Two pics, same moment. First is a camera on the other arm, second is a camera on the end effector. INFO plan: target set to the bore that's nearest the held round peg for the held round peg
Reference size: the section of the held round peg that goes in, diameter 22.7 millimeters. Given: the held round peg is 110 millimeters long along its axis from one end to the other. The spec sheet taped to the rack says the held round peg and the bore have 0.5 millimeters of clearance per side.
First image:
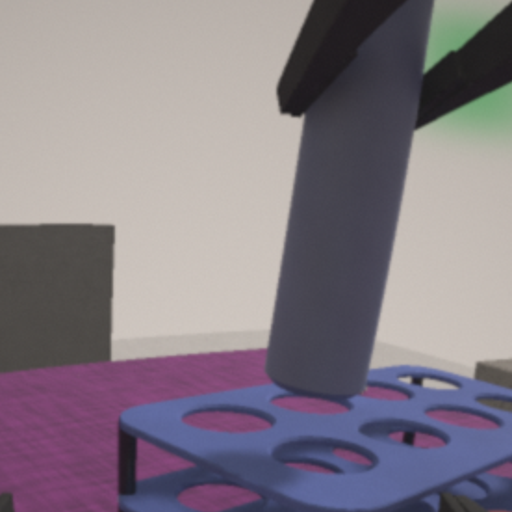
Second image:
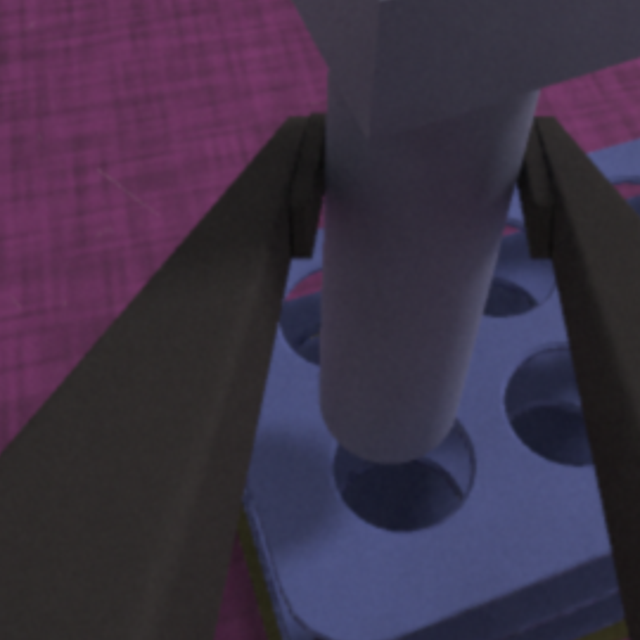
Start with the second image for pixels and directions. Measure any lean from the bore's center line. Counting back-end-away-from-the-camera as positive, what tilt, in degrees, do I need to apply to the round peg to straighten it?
5 degrees

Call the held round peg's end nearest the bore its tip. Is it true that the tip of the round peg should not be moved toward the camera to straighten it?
No

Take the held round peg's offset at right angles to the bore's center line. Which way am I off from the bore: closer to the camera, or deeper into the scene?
Deeper into the scene.

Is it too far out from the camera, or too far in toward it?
Too far out from the camera, 3.1 mm.

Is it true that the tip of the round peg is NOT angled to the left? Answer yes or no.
no

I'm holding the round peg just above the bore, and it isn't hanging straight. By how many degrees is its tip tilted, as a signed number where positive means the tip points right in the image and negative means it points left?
-3°

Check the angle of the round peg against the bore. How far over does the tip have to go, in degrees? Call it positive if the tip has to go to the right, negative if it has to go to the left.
+3°

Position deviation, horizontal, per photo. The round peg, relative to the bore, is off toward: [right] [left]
Left
